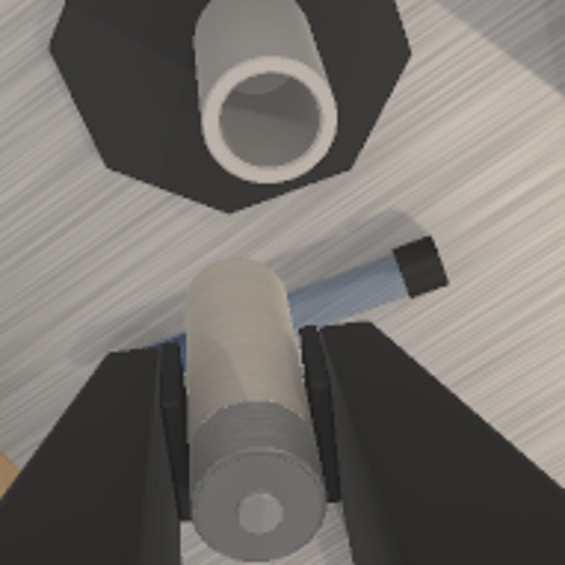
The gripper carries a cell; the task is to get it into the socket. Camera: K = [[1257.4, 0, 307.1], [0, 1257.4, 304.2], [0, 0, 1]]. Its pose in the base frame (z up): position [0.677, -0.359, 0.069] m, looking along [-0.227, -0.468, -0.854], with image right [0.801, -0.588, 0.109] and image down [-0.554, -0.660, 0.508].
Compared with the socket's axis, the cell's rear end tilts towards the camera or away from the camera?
towards
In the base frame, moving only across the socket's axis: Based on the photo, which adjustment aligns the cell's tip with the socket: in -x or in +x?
+x
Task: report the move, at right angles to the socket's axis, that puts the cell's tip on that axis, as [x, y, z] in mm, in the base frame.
[12.3, 2.5, 0.0]
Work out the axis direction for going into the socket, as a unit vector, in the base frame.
[0.00, 0.00, -1.00]
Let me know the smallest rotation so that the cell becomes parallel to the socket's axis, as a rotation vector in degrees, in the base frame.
[5, -3, 0]
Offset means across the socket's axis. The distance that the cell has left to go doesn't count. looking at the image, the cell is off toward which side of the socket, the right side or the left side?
the left side
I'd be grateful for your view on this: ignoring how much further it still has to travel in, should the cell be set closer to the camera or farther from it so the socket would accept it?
closer
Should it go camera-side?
Yes.
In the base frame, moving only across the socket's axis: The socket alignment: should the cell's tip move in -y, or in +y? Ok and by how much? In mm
2.5 mm +y
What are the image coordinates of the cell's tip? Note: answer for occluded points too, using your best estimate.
(236, 303)
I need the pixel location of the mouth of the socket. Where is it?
(270, 122)
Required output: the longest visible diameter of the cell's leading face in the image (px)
102
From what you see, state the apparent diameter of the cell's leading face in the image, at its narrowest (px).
92
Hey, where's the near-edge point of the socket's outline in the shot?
(262, 74)
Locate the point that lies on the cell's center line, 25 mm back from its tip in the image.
(246, 391)
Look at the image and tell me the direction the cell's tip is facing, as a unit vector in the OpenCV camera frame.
[-0.10, -0.43, 0.90]
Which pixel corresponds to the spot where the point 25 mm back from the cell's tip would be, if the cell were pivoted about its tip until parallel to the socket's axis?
(248, 406)
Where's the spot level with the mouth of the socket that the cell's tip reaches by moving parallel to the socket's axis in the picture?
(220, 175)
